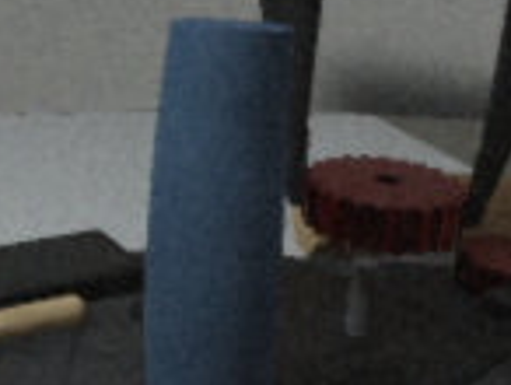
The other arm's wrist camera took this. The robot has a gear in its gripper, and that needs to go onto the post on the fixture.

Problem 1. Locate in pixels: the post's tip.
[366, 262]
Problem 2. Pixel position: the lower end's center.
[381, 222]
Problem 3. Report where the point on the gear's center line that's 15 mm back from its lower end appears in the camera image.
[387, 181]
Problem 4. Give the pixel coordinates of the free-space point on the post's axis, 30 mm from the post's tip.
[377, 179]
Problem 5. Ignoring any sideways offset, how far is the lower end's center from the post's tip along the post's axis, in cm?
1.5 cm
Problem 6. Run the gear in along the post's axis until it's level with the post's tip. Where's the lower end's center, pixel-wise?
[376, 263]
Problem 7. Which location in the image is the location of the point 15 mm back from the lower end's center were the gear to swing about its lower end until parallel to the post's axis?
[387, 180]
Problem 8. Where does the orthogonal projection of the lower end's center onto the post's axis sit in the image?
[371, 221]
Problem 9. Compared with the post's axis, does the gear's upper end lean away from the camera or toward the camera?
Toward
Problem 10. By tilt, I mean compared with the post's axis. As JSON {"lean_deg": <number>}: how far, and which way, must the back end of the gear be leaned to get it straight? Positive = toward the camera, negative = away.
{"lean_deg": -4}
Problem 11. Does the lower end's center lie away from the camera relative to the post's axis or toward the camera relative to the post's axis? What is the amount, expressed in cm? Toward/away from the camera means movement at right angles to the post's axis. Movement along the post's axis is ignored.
Can't tell exactly from this view: probably between 0.9 cm toward and 0.6 cm away. I'd look again from closer, or from another side.
